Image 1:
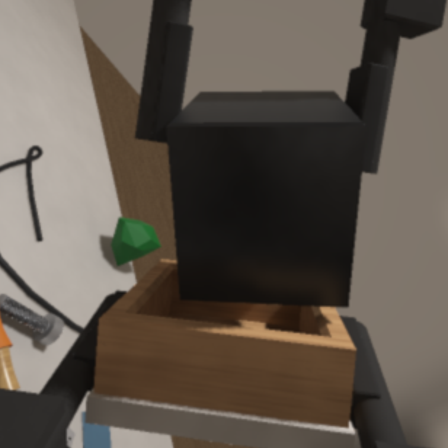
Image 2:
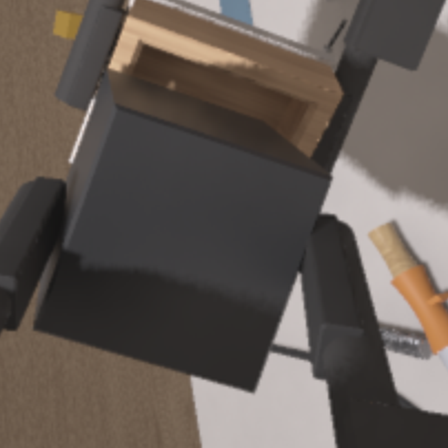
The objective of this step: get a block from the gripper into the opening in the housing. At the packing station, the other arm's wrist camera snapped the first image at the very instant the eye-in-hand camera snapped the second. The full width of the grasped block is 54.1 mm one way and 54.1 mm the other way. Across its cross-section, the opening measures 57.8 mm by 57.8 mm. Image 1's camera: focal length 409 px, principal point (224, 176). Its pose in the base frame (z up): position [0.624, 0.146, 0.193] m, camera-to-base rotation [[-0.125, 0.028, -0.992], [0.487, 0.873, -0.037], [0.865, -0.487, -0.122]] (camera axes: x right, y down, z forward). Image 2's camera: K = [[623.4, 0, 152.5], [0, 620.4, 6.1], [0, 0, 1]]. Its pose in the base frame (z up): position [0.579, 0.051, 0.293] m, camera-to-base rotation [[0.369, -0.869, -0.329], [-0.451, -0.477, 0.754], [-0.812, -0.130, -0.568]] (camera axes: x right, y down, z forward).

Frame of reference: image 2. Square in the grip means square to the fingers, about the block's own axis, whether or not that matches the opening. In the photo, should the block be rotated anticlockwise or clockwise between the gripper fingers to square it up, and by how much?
It should be rotated 15° anticlockwise between the fingers.
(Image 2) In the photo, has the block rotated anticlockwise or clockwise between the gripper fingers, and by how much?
It has rotated 15° clockwise between the fingers.
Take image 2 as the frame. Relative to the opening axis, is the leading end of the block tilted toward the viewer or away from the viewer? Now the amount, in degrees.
Away, 17 degrees
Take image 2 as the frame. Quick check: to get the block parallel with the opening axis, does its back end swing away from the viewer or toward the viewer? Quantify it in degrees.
Away, 17 degrees
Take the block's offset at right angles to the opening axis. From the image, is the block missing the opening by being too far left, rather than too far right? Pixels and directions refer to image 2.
Yes
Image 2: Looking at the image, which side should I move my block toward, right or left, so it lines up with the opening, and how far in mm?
Right, 11.6 mm
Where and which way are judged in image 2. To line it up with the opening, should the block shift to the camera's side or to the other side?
the camera's side
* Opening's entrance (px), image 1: (233, 292)
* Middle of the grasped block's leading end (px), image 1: (263, 260)
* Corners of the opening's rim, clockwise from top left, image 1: (173, 264), (303, 278), (323, 333), (133, 311)
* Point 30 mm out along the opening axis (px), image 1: (240, 212)
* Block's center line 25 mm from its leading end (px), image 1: (264, 200)
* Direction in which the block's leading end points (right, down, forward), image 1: [0.03, 0.93, 0.35]
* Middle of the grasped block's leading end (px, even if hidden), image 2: (157, 172)
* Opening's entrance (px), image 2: (195, 148)
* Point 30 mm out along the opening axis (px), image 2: (193, 203)
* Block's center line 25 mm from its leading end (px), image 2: (167, 199)
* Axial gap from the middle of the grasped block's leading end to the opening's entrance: 11.5 mm
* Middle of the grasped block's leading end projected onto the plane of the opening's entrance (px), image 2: (160, 153)
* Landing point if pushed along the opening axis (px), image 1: (260, 289)
